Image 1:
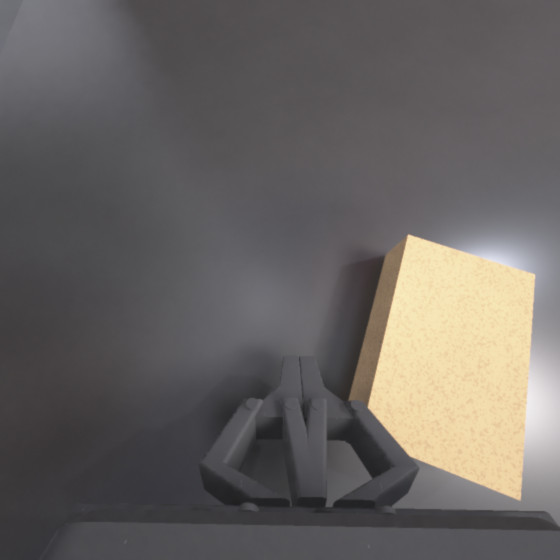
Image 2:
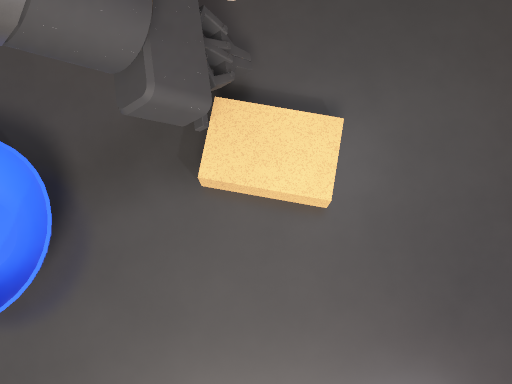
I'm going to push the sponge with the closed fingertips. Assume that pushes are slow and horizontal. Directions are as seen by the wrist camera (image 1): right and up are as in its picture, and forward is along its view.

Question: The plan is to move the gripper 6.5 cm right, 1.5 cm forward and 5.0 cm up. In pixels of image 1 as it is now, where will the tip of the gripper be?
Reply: (410, 270)

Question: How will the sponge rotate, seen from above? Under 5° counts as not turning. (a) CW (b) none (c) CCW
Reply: a

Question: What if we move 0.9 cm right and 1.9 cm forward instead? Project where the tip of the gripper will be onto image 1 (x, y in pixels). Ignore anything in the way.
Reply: (311, 354)

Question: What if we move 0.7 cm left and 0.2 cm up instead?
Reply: (284, 362)
